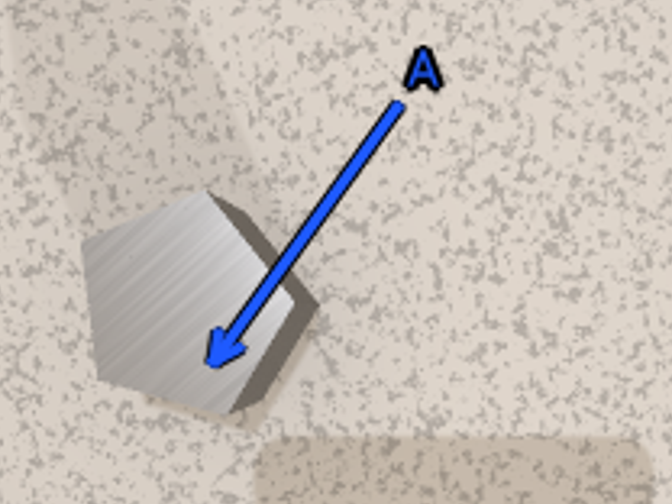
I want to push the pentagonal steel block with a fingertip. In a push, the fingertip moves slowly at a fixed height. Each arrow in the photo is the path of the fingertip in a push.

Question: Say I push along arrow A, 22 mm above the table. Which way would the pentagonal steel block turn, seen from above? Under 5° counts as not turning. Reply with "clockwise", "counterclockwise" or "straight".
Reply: clockwise
